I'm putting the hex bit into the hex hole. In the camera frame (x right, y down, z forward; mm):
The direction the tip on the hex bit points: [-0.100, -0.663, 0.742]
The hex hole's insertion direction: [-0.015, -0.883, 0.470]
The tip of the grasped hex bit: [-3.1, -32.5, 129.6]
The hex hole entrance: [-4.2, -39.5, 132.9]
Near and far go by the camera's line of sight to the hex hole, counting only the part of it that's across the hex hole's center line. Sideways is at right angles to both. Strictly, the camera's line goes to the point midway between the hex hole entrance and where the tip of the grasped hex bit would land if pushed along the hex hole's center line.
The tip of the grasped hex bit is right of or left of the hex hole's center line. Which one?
Right

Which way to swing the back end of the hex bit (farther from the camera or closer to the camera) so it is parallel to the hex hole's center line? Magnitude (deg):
Farther, 20°

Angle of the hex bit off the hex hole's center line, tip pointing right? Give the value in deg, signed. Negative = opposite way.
-4

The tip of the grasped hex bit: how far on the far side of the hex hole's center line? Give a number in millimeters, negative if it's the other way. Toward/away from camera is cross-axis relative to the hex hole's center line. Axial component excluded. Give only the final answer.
0.4
